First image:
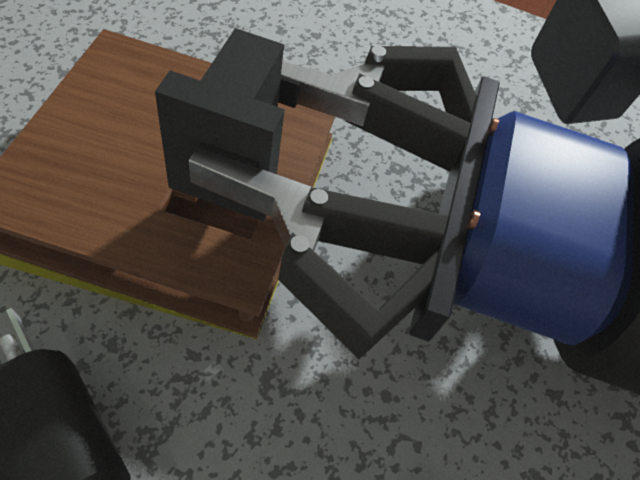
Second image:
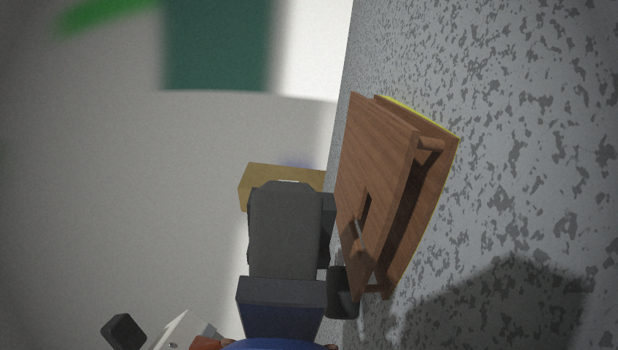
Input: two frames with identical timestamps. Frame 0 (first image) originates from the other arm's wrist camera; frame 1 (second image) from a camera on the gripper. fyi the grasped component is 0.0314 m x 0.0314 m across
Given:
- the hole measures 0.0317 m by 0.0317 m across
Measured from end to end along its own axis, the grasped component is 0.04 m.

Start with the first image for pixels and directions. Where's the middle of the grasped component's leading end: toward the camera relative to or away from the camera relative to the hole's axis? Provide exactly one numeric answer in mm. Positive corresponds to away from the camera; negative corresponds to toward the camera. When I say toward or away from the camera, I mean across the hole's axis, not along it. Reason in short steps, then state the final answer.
The first image: leading end at (235, 167), hole at (223, 187)
The second image: leading end at (329, 226), hole at (360, 217)
Let g be the gap along the axis, d the offset away from the first image's camera, and s the offset to the right in the first image
s ≈ 4.1 mm
In the first image it looks 6.4 mm out along the axis: 0.59 g + 0.8 d - 0.01 s = 6.4
In the second image it looks 15.2 mm out along the axis: 0.95 g - 0.08 d - 0.3 s = 15.2
Solving: g = 16.9 mm, d = -4.4 mm
So: -4.4
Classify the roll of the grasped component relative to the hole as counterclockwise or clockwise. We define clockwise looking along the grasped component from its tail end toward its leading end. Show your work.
Across its leading end, its midline runs from (190, 152) to (281, 183)
Matched to the hole, that would run from (189, 153) to (282, 182)
So it's rolled about 2° clockwise
So: clockwise
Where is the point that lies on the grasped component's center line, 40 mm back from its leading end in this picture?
(237, 72)
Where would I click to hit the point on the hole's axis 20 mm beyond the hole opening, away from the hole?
(223, 150)
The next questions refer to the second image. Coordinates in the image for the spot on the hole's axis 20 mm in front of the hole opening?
(323, 215)
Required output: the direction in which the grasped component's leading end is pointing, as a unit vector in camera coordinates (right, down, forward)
[0.99, 0.08, 0.08]
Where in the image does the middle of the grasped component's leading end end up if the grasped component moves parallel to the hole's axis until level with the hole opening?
(361, 227)
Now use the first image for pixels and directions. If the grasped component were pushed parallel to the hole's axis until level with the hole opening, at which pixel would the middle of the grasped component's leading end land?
(235, 198)
